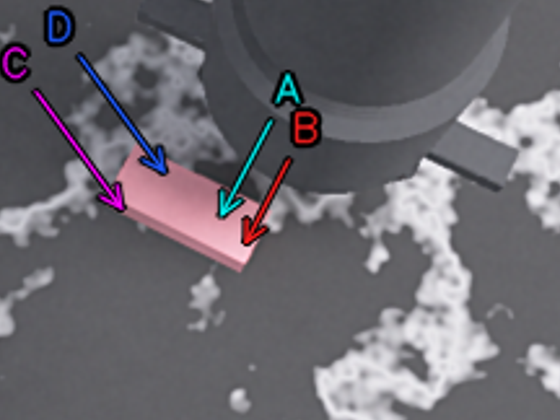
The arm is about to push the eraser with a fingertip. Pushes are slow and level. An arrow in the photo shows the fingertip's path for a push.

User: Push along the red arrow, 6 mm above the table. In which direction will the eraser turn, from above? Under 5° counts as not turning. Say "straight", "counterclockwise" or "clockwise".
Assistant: clockwise
